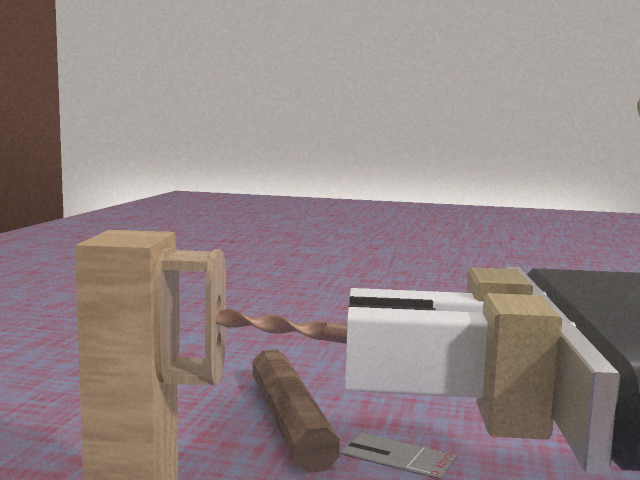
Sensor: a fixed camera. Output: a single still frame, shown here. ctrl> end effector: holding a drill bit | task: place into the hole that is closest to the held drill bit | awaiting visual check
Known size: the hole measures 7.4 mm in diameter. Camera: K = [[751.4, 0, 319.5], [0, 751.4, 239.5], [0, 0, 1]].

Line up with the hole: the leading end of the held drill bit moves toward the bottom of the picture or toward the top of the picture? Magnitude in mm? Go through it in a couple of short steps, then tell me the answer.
Leading end at (219, 316), hole at (218, 306)
Gap along the axis ≈ 0.7 mm
Pushed straight in, it lands at (216, 316)
Its miss has a component of 10.1 px toward the bottom of the picture
Scale that way ≈ 3.16 px/mm
Offset = 10.1 / 3.16 = 3.2 mm
Final answer: Up, 3.2 mm
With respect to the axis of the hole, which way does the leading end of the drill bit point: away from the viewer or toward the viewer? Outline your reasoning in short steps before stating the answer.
If it were straight, the drill bit would be seen about 79° from end-on
It's seen about 69° from end-on
Its rear end leans 79 - 69 = 10° toward the viewer, so its leading end points away from the viewer
Final answer: Away
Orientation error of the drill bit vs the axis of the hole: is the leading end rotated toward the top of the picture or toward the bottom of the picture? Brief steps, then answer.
Leading end at (219, 316)
30 mm back along its center line: (310, 329)
If it were straight, that would be at (313, 320)
The difference has a component of 8.5 px toward the bottom of the picture
At about 3.25 px/mm, that's 8.5 / 3.25 = 2.6 mm
Its rear end leans asin(2.6 / 30) = 5° that way, so its leading end points toward the top of the picture
Final answer: Up
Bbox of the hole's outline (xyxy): [216, 295, 221, 318]
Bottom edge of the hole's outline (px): (218, 318)
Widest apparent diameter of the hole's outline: 23 px
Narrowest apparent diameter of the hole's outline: 4 px
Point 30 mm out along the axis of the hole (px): (312, 310)
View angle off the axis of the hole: 79°
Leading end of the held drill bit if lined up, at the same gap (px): (220, 306)
